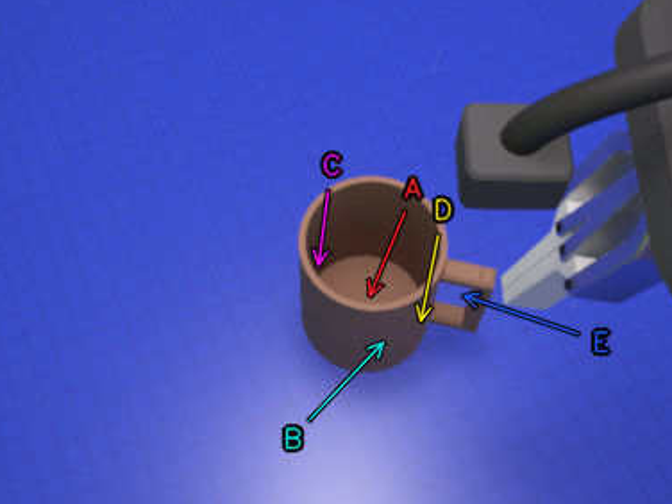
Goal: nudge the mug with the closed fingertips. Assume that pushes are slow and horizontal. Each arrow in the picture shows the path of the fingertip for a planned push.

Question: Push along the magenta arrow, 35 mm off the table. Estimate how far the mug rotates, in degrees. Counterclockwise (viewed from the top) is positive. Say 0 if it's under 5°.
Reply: 17
